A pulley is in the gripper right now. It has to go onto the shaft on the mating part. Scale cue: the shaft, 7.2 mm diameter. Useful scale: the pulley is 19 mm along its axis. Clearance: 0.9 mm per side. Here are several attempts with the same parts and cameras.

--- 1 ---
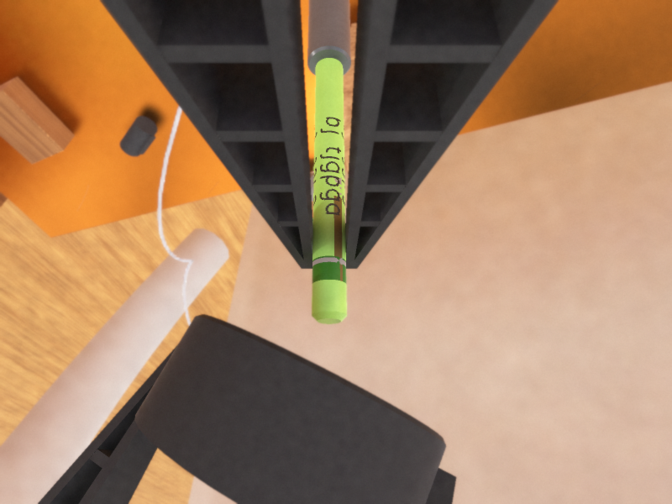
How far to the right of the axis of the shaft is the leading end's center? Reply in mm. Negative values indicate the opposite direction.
-2.2
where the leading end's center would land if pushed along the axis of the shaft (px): (318, 319)
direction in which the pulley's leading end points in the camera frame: [0.44, -0.84, 0.32]

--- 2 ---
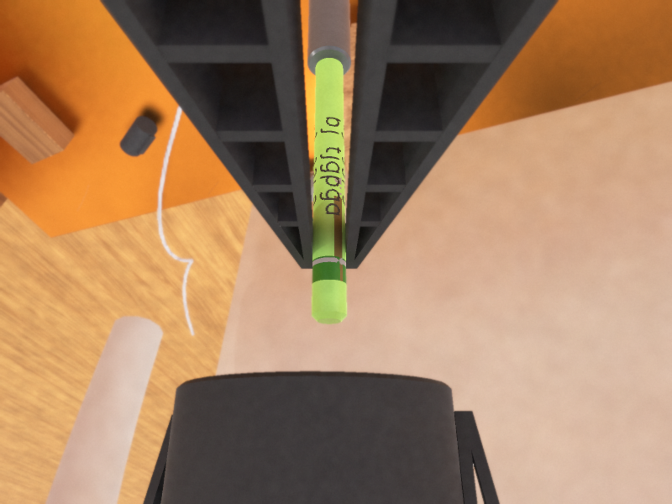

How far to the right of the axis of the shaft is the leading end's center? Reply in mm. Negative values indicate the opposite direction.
-2.7
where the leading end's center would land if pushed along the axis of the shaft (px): (316, 322)
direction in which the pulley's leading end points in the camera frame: [0.00, -0.92, 0.40]

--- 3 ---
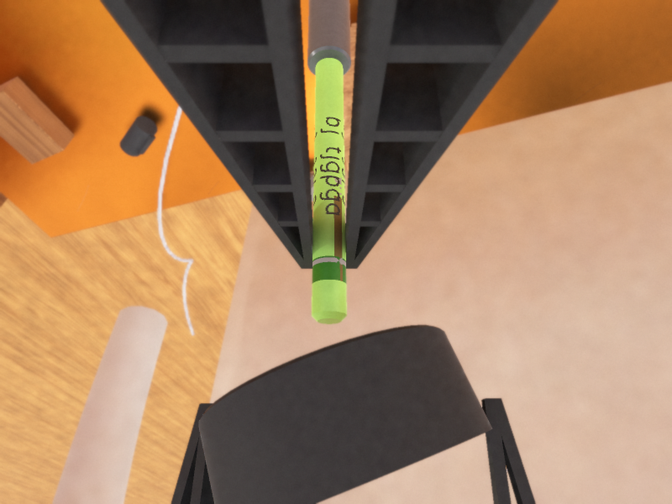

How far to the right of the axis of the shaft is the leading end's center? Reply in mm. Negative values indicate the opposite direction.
-0.6
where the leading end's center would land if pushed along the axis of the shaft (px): (326, 326)
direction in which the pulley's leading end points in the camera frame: [-0.34, -0.83, 0.45]

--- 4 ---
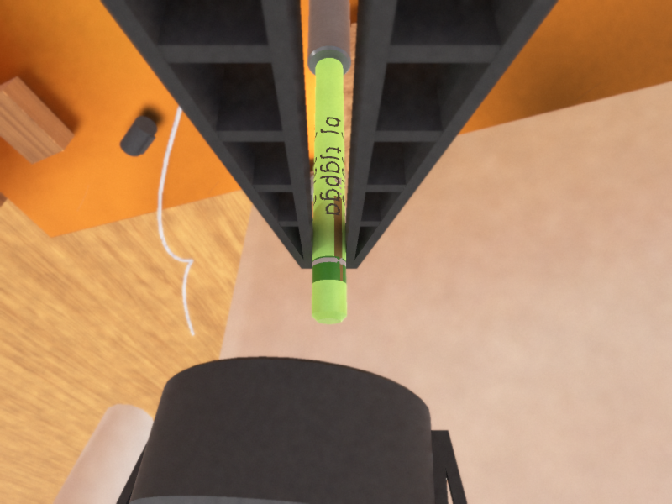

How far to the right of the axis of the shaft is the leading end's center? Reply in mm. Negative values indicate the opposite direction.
-6.1
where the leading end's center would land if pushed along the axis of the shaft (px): (299, 326)
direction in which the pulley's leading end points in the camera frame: [0.07, -0.79, 0.61]

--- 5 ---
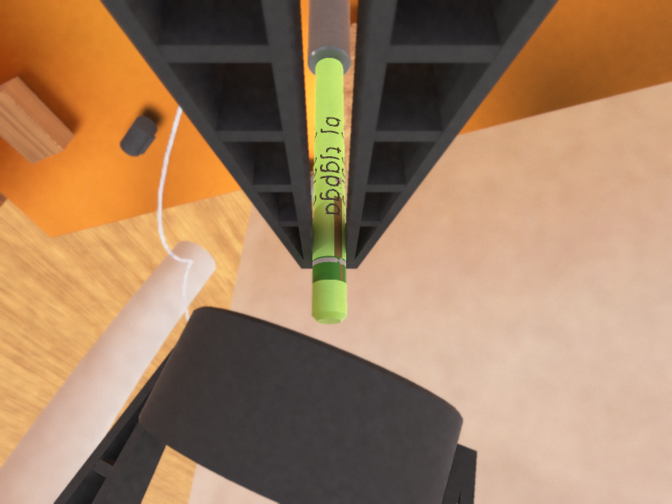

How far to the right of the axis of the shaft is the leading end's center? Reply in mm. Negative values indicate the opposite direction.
-0.9
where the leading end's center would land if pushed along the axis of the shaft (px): (324, 315)
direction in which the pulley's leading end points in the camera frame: [0.37, -0.86, 0.35]

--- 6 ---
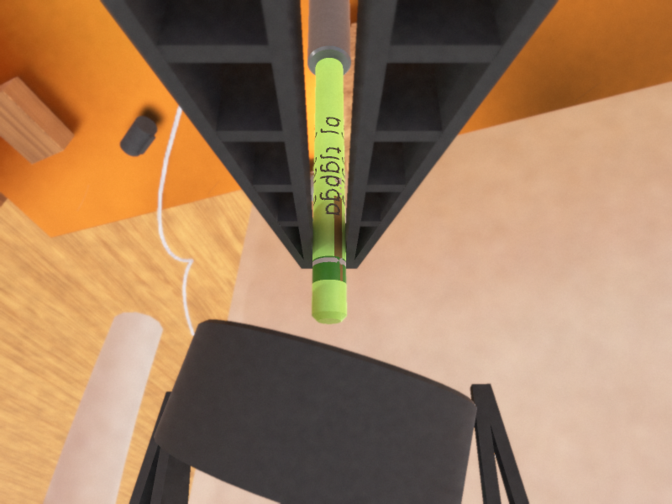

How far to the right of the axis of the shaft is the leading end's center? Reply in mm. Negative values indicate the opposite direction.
0.9
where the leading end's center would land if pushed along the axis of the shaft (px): (333, 315)
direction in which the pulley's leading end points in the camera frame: [0.28, -0.90, 0.34]

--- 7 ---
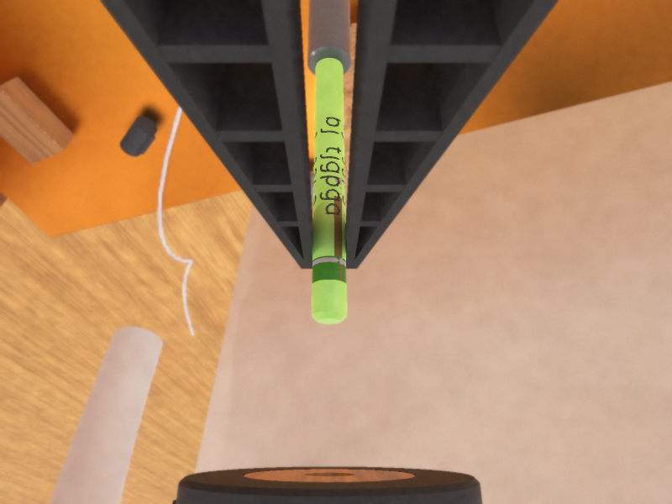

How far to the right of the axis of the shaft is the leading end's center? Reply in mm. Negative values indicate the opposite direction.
0.0
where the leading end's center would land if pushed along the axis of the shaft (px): (329, 321)
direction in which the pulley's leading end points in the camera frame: [0.00, -0.92, 0.40]

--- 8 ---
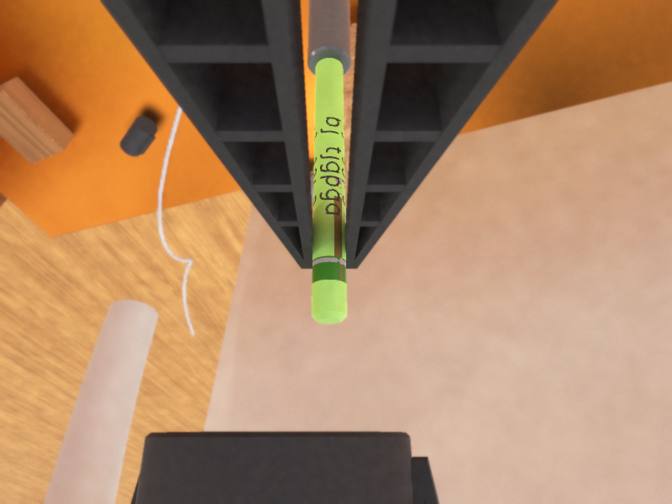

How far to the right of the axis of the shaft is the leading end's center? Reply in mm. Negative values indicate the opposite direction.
-9.2
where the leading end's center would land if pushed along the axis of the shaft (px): (285, 330)
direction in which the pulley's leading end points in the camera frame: [0.00, -0.92, 0.40]
